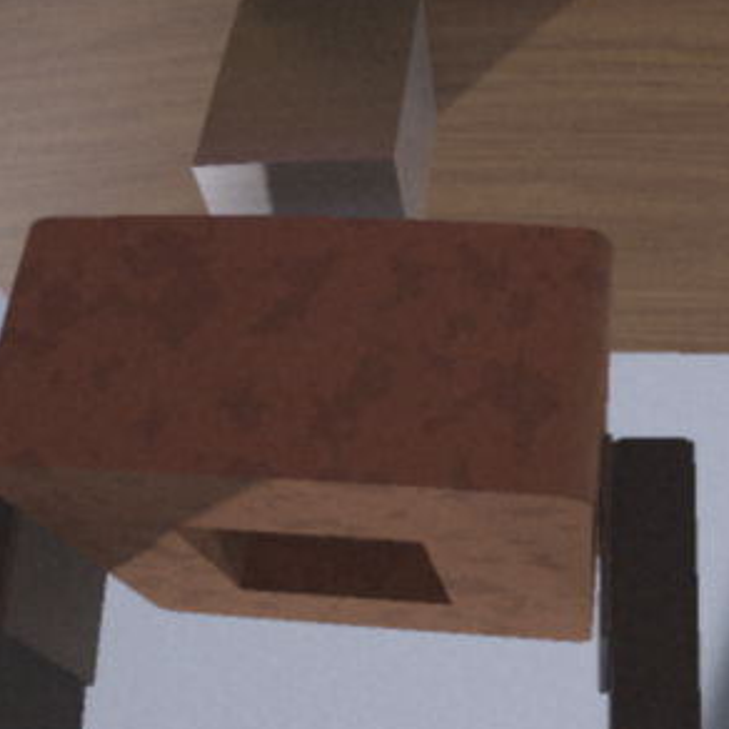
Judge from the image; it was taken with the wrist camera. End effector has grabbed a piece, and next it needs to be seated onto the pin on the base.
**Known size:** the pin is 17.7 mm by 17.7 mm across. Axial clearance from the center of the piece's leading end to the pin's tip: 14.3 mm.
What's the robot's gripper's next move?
Swing the piece's back end 7 deg closer to the camera, pivoting on its leading end. Move the piece 5.4 mm left and 3.1 mm farther from the camera. Then push it straight on.
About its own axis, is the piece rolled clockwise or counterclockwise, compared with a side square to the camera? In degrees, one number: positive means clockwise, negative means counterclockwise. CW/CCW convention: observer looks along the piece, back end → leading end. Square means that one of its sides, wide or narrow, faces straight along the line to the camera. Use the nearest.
-15
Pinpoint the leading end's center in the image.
[353, 348]
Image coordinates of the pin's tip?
[309, 225]
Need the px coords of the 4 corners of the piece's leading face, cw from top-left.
[22, 215], [615, 227], [606, 455], [192, 431]
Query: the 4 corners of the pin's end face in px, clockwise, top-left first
[192, 167], [394, 158], [417, 280], [239, 284]
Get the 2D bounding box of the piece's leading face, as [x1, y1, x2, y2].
[22, 215, 615, 455]
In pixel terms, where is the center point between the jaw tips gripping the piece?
[326, 480]
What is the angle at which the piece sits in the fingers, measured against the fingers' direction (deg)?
5 deg
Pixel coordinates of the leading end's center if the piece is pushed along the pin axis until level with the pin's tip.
[372, 212]
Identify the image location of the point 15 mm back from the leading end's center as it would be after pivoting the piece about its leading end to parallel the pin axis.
[335, 515]
